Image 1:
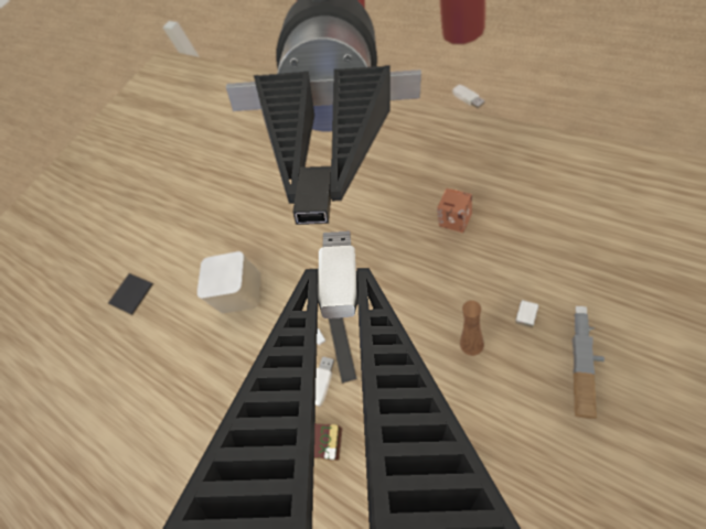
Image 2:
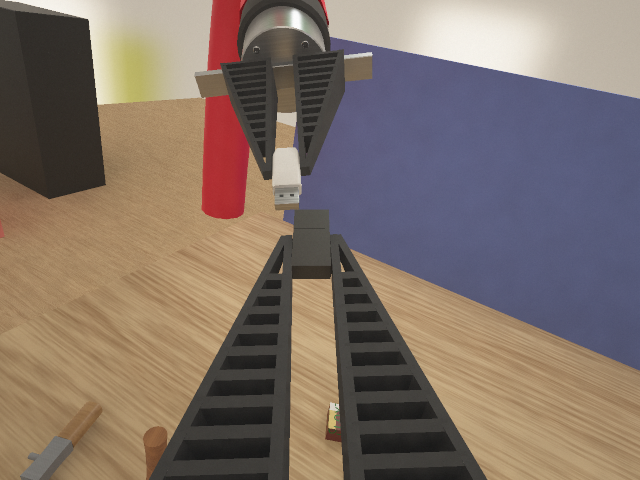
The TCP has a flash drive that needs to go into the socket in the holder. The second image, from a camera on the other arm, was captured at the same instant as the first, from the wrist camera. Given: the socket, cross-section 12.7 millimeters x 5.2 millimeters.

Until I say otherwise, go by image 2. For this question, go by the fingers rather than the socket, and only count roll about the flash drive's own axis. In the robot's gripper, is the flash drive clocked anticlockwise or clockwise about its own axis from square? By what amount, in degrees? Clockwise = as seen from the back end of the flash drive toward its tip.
Anticlockwise, 4.2°
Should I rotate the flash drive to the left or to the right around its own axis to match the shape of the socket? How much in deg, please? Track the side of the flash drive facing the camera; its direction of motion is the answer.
Right, 0.7°
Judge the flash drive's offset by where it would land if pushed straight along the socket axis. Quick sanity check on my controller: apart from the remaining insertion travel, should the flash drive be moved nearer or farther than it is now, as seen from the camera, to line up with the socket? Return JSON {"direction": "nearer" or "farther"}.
{"direction": "nearer"}
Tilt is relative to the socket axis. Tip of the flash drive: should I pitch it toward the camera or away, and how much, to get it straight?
Toward, 4.2°
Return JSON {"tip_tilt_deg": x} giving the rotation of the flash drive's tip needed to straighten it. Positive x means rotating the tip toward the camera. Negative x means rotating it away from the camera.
{"tip_tilt_deg": 4.2}
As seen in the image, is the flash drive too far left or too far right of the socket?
Too far left
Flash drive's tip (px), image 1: [337, 235]
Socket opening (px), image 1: [311, 217]
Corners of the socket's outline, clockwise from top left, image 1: [296, 213], [324, 212], [325, 221], [298, 222]
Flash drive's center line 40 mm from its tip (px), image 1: [337, 302]
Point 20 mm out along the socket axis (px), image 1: [307, 248]
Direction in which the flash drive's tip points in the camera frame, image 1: [-0.04, -0.67, 0.74]
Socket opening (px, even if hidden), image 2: [311, 216]
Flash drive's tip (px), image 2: [287, 206]
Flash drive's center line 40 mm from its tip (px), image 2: [286, 157]
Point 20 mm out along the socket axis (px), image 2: [312, 190]
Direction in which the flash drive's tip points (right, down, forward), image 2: [0.07, 0.74, -0.67]
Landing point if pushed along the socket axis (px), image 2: [286, 220]
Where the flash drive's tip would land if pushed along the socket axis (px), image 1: [337, 220]
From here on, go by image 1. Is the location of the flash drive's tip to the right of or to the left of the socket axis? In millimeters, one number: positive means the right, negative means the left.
12.3
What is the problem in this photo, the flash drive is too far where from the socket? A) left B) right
B
